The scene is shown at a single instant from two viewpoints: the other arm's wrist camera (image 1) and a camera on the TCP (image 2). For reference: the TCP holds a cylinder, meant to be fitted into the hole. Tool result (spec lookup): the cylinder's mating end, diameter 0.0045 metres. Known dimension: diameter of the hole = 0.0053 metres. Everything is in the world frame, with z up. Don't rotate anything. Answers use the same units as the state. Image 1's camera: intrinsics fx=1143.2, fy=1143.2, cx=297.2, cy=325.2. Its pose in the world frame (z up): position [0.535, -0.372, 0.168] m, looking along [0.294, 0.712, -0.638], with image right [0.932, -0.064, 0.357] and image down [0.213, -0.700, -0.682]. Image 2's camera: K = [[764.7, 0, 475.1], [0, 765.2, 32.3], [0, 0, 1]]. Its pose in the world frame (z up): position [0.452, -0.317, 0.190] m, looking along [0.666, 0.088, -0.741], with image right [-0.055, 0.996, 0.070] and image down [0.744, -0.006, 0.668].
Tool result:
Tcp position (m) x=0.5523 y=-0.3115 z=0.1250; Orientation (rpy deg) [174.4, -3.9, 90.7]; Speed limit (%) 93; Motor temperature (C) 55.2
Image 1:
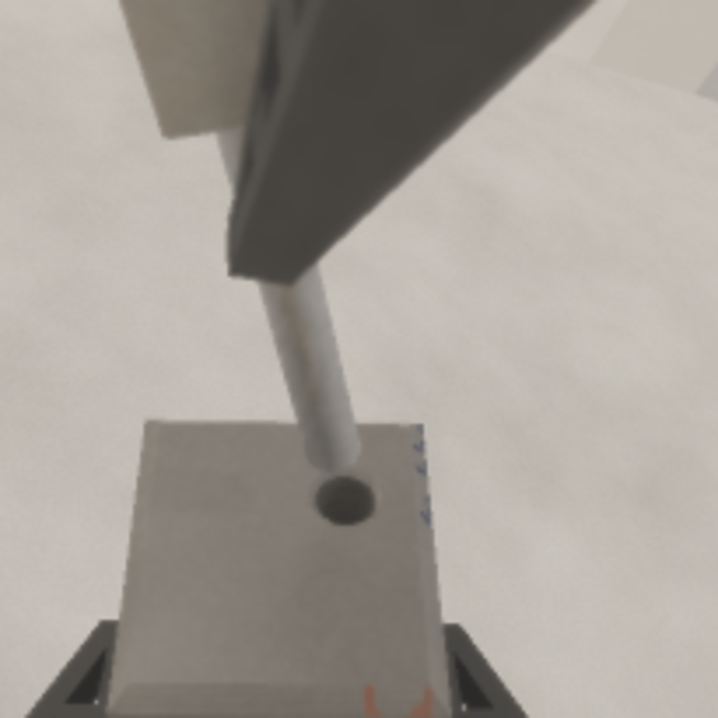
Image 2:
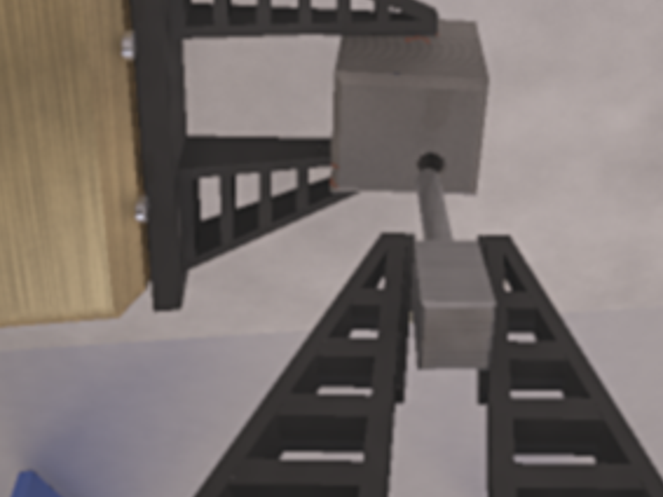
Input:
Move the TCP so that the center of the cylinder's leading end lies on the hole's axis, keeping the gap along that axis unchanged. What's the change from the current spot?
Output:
x=0.0013 y=0.0008 z=0.0005
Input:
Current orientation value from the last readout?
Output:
[174.4, -3.9, 90.7]
